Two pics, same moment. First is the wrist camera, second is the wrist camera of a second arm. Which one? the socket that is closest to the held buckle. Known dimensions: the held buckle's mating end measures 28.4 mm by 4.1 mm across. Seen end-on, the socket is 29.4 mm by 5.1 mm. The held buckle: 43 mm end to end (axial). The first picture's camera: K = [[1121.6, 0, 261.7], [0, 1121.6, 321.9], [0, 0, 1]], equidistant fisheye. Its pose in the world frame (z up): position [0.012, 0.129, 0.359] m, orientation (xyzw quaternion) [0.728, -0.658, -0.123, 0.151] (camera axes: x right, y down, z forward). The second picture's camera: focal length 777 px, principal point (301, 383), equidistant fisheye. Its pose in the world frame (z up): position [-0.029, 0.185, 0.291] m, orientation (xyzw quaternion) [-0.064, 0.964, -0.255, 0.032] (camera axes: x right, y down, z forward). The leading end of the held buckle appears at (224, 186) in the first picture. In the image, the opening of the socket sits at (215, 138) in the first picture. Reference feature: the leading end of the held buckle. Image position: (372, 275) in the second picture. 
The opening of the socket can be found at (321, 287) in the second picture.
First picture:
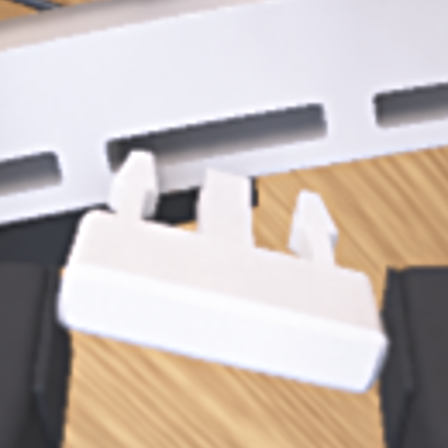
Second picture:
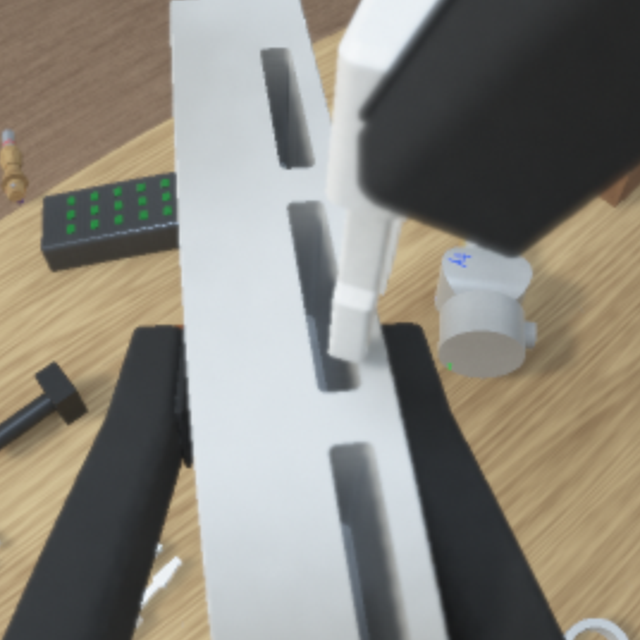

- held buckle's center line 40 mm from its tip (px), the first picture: (223, 321)
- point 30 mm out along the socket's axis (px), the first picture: (213, 220)
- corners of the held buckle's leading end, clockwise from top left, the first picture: (133, 149), (321, 195), (312, 223), (126, 178)
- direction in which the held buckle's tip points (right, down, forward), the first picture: [-0.03, -0.44, 0.90]
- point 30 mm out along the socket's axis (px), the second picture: (340, 94)
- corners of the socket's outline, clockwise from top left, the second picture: (285, 202), (323, 199), (363, 389), (318, 394)
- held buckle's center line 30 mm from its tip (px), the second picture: (407, 77)
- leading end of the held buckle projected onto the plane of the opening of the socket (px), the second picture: (371, 284)
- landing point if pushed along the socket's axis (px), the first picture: (224, 182)

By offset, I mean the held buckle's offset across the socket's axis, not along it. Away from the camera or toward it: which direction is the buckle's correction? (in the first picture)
Toward the camera.

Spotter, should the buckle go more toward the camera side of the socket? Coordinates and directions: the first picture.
Yes

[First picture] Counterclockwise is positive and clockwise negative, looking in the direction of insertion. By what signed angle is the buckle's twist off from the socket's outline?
-24.8°

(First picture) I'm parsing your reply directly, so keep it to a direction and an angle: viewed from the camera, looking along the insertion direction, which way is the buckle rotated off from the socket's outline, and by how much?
clockwise 24.8°

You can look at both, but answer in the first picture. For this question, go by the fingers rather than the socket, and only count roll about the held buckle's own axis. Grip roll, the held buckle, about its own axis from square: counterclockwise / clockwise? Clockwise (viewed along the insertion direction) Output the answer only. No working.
clockwise

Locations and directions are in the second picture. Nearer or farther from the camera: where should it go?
nearer

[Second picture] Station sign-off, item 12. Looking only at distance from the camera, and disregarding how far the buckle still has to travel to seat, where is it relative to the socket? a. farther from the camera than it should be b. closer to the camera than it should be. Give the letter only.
a
